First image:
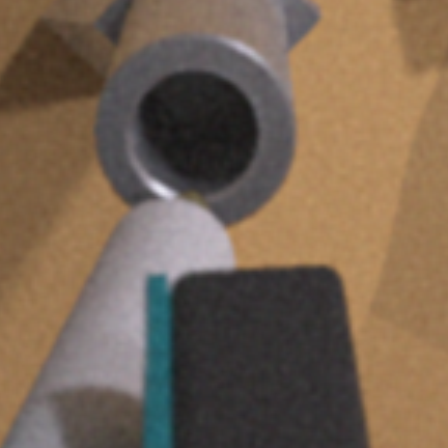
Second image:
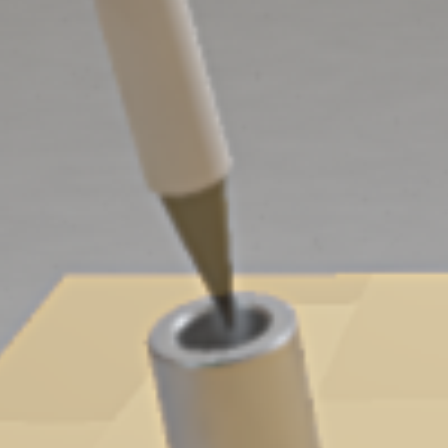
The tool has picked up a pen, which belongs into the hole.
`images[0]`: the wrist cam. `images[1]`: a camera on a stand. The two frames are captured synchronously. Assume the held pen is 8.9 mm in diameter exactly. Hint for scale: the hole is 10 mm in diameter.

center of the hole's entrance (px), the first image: (195, 134)
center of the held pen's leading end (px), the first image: (196, 193)
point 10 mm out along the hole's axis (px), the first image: (191, 165)
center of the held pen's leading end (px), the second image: (231, 327)
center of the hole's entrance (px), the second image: (221, 326)
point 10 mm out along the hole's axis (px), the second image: (205, 242)
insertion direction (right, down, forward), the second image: [0.10, 0.88, 0.46]
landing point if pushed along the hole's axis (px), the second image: (234, 342)
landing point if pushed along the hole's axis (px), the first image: (197, 187)

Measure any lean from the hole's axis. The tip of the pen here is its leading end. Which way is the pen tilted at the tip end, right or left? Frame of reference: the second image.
Right

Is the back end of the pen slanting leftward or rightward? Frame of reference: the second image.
It slants leftward.

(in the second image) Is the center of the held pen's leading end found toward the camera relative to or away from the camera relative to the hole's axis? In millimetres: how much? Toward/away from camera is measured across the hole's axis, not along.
toward, 4 mm

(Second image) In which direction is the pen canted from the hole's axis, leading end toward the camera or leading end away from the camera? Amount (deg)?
away, 1 degree
